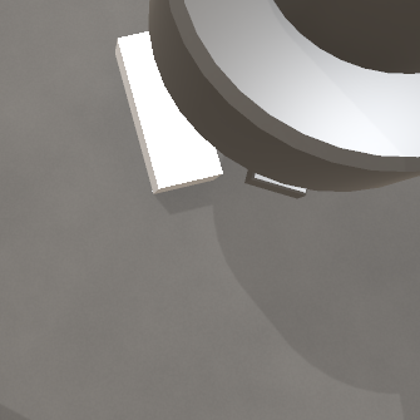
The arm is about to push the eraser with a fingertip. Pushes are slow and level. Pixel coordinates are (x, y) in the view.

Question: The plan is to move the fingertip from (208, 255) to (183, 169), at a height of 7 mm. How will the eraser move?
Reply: It slides along with almost no turn.
